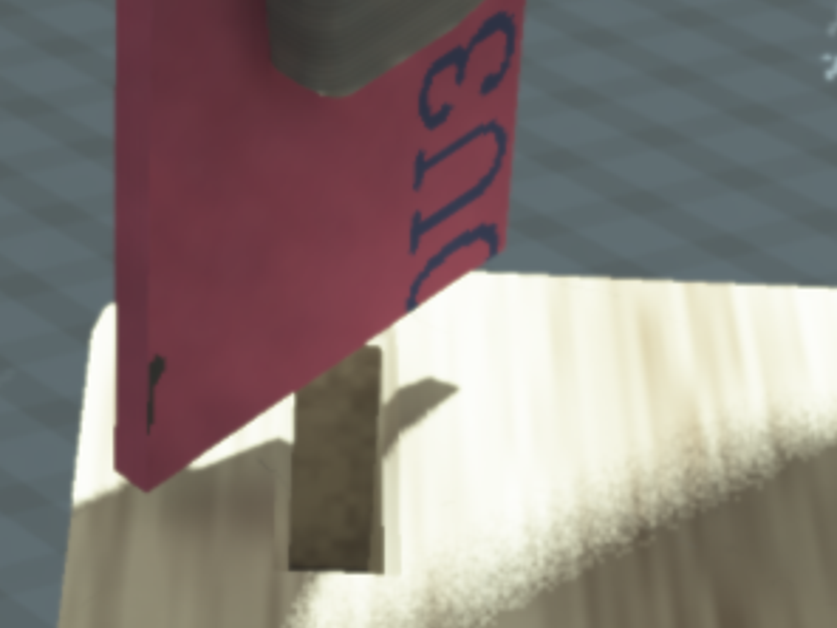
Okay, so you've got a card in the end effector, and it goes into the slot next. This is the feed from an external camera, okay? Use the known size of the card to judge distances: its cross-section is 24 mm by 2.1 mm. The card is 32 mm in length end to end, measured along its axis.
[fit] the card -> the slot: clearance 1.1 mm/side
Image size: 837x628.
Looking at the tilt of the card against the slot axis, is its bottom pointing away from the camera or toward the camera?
Away

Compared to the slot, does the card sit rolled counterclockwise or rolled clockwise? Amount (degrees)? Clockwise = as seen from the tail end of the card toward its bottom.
42° clockwise

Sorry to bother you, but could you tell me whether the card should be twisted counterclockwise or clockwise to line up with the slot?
Counterclockwise
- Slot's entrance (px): (338,442)
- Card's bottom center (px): (313,360)
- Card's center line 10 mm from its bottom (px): (321,191)
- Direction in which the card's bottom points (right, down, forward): [-0.02, 0.66, 0.75]
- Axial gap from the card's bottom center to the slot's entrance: 4 mm
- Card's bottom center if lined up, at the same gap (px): (342,363)
